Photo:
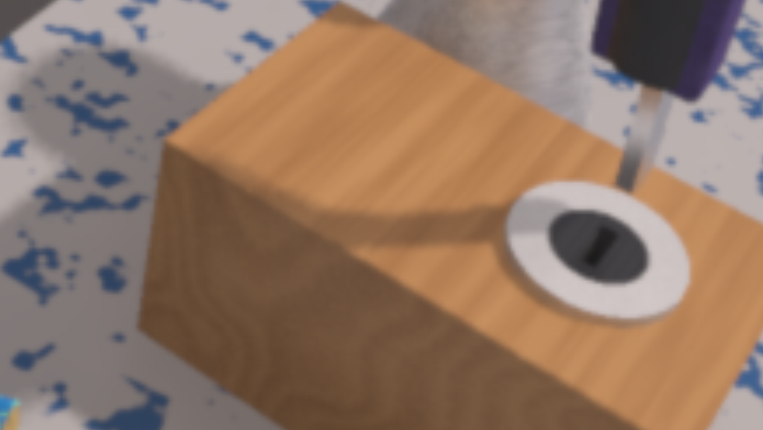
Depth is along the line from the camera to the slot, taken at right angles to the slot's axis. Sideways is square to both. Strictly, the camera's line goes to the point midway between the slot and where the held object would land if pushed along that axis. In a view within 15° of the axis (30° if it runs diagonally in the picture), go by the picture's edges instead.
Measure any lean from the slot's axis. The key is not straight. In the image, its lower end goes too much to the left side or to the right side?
right
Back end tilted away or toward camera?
toward
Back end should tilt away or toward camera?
away
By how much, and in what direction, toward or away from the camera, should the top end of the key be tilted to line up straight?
20° away from the camera
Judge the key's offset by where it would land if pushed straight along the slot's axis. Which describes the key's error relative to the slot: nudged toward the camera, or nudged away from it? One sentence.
It's nudged away from the camera.
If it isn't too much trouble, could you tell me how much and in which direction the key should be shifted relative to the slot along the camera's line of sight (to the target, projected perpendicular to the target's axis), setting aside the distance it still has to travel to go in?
7.1 mm toward the camera
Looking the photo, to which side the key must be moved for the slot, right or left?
Left
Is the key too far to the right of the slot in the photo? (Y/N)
Y
